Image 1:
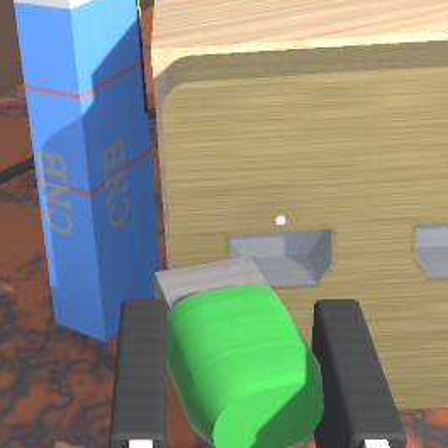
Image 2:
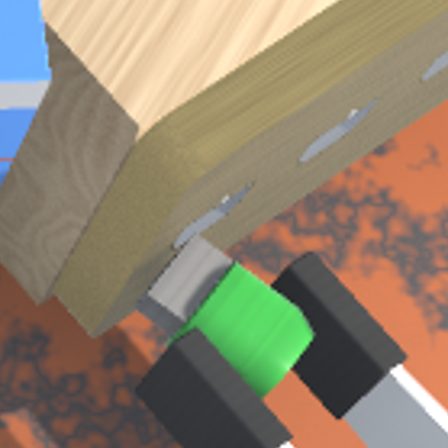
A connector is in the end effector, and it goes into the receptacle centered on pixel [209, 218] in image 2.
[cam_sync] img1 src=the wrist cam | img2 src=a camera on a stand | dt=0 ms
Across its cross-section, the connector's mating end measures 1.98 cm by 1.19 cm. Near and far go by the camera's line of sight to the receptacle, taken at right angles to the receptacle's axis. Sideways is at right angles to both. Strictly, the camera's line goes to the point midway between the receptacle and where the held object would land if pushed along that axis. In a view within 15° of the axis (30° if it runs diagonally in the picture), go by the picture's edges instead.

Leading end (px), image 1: (202, 288)
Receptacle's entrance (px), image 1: (281, 259)
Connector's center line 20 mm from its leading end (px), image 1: (237, 358)
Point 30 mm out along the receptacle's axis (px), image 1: (304, 360)
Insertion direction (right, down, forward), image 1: [0.00, -0.32, 0.95]
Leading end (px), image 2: (159, 274)
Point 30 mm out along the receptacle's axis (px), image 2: (299, 318)
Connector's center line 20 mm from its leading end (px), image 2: (232, 328)
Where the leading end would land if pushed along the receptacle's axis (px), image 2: (149, 263)
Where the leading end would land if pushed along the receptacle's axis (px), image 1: (201, 277)

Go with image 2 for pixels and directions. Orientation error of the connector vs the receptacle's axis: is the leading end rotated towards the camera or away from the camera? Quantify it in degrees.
12° towards

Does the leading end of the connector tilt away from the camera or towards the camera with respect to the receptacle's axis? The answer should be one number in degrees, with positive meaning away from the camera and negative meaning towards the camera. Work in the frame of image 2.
-12

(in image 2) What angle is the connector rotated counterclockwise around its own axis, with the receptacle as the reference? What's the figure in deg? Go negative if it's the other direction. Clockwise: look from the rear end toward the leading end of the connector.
-4

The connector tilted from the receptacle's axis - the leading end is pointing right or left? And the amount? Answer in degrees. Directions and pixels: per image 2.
11° left

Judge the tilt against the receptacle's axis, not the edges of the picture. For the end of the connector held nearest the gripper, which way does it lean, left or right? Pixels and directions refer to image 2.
right

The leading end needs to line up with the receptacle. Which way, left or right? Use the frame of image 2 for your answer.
Right

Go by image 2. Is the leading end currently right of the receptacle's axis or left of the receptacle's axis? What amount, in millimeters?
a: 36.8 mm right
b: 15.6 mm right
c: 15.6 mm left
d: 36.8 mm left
c

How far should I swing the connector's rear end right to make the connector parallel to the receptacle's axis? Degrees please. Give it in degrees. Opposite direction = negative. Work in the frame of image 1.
-16
